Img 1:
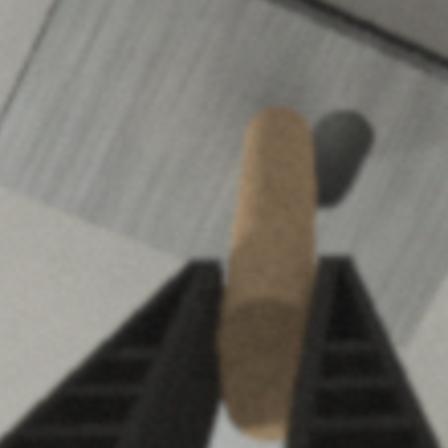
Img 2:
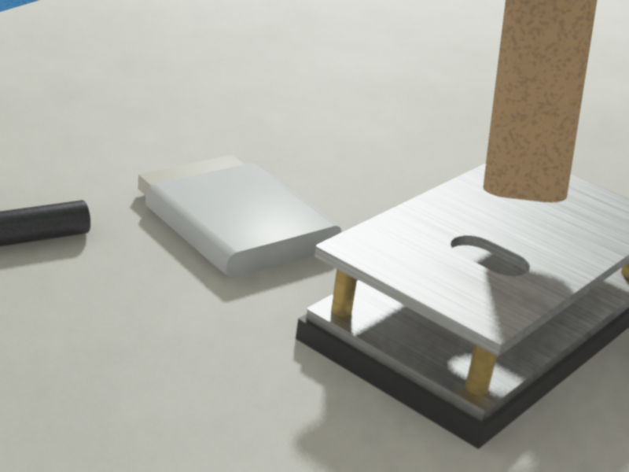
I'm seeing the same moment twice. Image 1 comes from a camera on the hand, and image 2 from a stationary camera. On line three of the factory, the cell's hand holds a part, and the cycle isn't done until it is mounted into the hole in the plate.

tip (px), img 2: (524, 191)
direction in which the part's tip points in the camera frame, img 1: [-0.07, -0.26, 0.96]
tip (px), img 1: (280, 159)
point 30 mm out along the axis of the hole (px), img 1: (353, 220)
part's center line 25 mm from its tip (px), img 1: (276, 228)
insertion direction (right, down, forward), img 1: [-0.16, -0.17, 0.97]
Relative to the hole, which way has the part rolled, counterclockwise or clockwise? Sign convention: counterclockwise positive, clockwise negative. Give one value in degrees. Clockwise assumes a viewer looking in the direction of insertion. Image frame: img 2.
30
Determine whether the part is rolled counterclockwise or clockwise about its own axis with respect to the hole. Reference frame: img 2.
counterclockwise
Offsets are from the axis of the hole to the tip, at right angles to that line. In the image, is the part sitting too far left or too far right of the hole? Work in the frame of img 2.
Right
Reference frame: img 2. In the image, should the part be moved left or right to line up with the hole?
Left
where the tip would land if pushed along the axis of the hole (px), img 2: (513, 239)
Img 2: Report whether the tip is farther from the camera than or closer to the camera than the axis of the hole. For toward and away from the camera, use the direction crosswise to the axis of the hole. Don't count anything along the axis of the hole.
farther
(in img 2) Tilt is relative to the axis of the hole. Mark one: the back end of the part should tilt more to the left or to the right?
right
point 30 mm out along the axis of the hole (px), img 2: (517, 132)
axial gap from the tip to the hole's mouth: 12 mm
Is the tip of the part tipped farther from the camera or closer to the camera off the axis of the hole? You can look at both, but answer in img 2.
closer
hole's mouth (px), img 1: (333, 159)
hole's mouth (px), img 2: (489, 255)
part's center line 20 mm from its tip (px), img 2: (536, 105)
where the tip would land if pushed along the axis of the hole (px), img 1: (276, 138)
